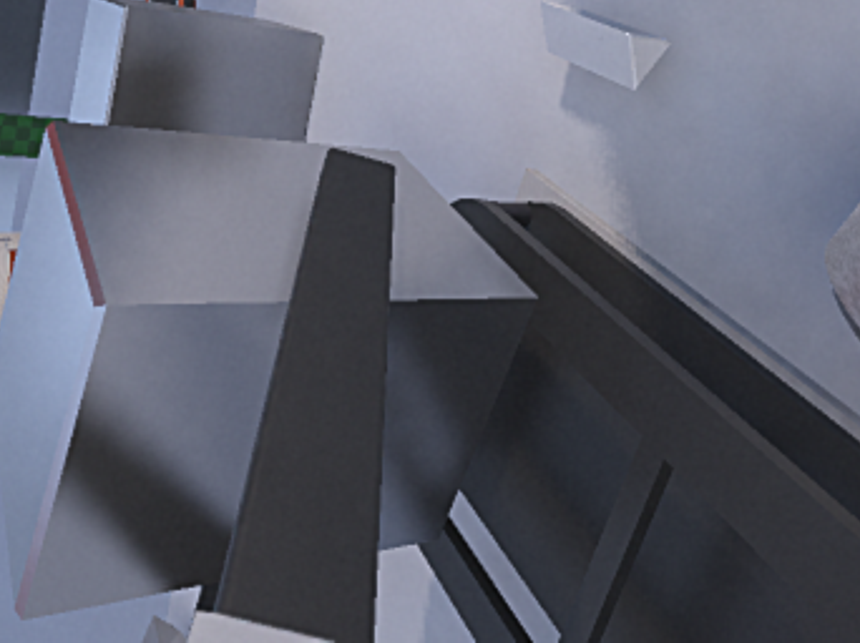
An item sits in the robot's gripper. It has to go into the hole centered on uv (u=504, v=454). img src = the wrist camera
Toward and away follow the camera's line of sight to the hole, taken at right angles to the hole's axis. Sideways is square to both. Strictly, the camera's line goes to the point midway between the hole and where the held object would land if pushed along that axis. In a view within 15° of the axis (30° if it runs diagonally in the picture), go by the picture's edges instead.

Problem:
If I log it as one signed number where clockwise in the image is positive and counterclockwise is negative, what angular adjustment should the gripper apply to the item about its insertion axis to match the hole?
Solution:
-2.4°
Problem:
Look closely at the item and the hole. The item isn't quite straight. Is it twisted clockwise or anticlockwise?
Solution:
clockwise
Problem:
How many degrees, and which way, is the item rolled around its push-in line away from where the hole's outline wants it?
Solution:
2.4° clockwise.
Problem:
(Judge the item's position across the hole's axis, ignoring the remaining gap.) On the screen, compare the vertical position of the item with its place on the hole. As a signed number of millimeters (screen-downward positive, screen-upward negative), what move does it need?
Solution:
+21.4 mm
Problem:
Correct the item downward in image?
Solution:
Yes
